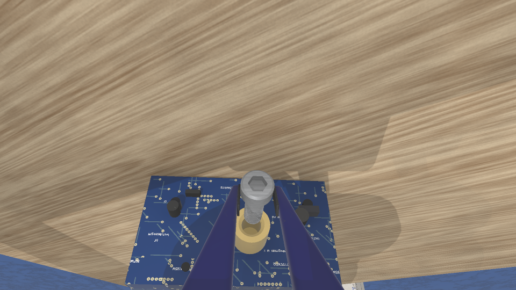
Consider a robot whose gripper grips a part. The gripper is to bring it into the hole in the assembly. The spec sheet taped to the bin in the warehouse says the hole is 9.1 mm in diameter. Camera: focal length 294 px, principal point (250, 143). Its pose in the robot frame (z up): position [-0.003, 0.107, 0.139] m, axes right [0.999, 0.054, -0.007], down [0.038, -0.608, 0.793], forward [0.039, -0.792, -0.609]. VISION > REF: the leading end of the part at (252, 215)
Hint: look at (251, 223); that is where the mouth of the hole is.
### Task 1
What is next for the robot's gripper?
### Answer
It's lined up and straight, so push it straight in.
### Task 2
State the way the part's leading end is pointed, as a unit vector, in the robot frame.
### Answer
[0.00, -1.00, 0.00]
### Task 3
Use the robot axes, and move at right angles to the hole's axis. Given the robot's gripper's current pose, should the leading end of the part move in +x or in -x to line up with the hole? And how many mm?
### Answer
0.0 mm
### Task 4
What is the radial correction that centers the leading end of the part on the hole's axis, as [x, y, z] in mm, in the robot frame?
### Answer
[0.0, 0.0, 0.0]
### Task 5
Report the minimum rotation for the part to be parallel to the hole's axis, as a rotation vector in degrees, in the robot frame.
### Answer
[0, 0, 0]
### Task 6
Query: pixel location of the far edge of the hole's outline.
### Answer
(252, 214)
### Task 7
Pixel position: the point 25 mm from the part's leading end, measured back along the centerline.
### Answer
(256, 188)
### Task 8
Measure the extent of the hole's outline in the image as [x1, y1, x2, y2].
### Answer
[241, 214, 261, 233]
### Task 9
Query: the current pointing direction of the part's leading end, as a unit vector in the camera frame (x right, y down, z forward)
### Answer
[-0.06, 0.61, 0.79]
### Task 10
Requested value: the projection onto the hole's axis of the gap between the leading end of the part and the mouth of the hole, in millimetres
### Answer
9.0 mm
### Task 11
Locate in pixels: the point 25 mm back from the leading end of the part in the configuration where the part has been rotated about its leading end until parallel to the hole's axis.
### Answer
(256, 188)
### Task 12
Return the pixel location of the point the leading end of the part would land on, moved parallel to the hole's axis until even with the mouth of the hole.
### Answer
(251, 223)
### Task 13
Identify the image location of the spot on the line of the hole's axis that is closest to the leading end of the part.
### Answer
(252, 215)
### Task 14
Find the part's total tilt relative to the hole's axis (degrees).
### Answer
0.1°
